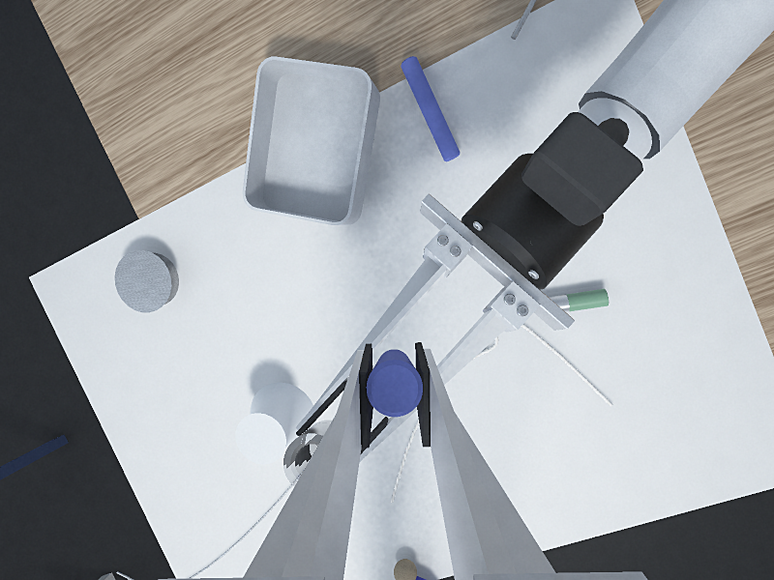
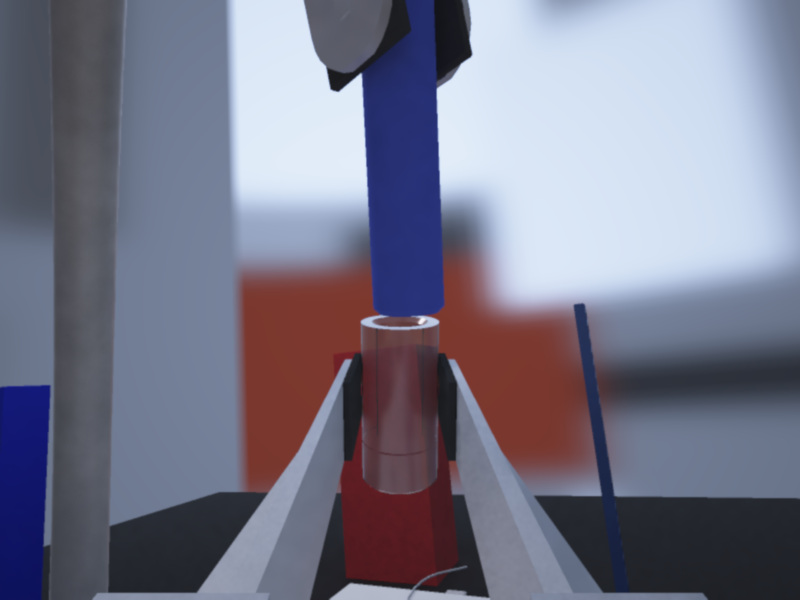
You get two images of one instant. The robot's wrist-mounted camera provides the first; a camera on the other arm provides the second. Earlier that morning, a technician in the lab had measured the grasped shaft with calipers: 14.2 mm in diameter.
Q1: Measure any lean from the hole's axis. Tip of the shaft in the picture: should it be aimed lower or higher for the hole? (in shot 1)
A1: lower

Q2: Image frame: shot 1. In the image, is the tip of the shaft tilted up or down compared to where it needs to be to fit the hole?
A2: up

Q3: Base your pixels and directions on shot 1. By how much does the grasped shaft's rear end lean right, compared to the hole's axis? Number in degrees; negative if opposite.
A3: 0.1

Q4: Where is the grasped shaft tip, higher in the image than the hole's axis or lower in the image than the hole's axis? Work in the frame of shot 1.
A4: higher

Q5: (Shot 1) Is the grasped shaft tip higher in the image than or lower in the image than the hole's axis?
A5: higher

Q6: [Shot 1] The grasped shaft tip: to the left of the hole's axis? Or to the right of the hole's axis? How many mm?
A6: 37 mm right
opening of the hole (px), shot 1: (311, 462)
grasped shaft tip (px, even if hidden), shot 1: (394, 365)
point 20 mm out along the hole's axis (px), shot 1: (302, 472)
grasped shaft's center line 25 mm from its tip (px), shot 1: (394, 370)
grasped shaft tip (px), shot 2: (409, 312)
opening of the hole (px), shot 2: (399, 321)
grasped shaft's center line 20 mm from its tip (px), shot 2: (404, 211)
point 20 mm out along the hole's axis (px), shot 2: (399, 258)
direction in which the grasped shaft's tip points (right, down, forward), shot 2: [0.04, 0.99, 0.10]
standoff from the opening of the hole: 13 mm
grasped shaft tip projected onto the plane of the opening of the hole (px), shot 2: (408, 373)
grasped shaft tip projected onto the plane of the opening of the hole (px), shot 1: (394, 365)

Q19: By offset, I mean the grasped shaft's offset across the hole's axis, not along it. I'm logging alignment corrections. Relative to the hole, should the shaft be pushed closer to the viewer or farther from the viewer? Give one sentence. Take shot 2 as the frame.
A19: It should be pushed farther from the viewer.

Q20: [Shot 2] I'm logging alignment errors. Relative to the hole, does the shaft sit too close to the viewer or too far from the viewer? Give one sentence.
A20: It sits too close to the viewer.
